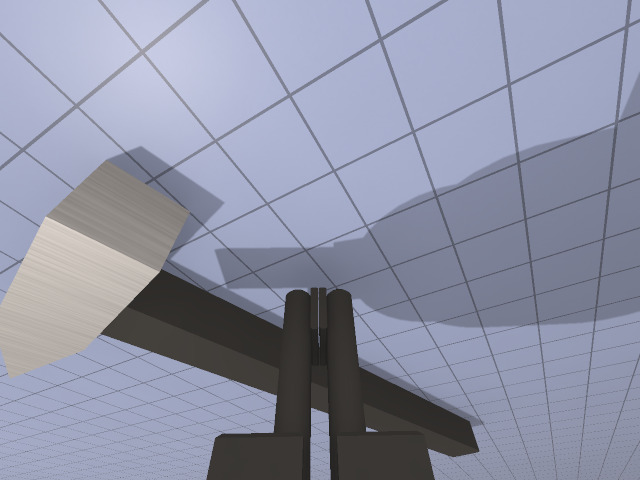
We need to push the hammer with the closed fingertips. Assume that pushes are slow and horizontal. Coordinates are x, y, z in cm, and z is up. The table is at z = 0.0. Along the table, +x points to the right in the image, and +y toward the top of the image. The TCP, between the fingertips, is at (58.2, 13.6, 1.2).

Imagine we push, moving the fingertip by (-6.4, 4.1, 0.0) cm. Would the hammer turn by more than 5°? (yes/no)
yes

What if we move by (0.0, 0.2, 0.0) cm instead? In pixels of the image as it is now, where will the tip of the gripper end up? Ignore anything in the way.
(318, 304)
